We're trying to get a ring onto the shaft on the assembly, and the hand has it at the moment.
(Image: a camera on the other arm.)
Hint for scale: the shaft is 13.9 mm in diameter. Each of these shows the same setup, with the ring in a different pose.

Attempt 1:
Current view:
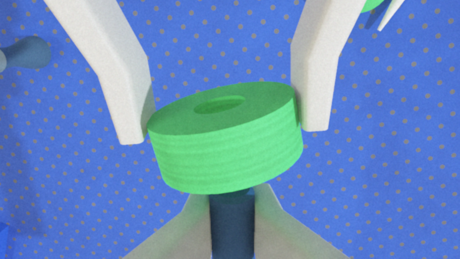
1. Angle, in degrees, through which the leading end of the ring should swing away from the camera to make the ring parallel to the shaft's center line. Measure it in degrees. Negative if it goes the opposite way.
0
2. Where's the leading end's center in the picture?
[231, 155]

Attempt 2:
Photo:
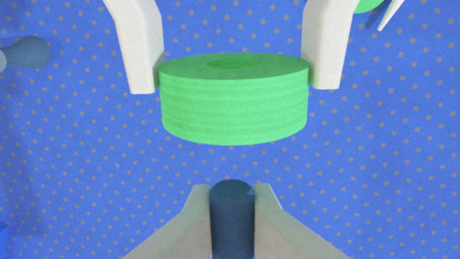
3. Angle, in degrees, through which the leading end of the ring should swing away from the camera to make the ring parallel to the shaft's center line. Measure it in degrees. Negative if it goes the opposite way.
0
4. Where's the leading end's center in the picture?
[234, 117]

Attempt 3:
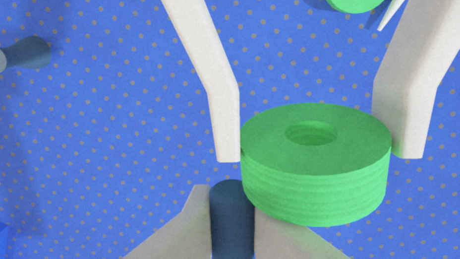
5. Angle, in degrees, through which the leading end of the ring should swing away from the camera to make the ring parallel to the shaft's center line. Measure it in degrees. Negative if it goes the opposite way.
-8
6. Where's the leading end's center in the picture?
[310, 178]

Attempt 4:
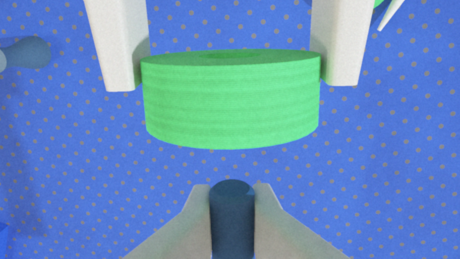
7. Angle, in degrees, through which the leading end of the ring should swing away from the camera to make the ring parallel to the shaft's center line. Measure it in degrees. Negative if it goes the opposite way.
+4
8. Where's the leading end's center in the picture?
[231, 120]

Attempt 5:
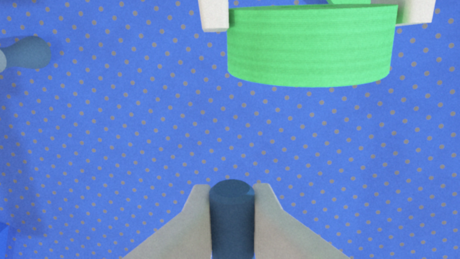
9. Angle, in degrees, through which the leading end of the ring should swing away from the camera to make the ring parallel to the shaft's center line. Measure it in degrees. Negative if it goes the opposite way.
0
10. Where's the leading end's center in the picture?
[304, 69]

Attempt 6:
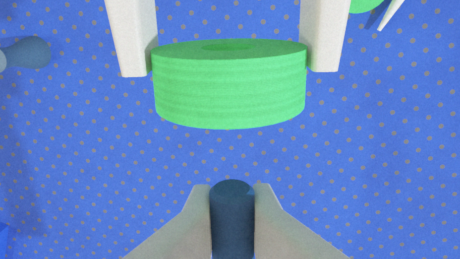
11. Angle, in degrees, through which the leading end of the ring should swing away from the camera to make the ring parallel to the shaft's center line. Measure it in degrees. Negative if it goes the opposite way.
0
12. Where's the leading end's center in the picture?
[229, 104]

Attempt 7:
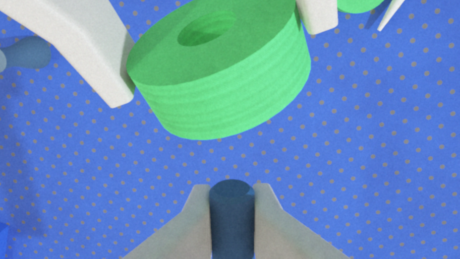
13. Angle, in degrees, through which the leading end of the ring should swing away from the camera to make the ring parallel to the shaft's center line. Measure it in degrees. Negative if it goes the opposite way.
-22
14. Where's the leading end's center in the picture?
[230, 81]

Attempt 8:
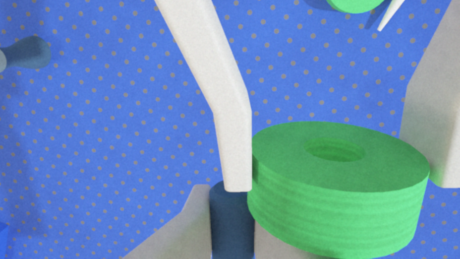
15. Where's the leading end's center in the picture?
[326, 204]
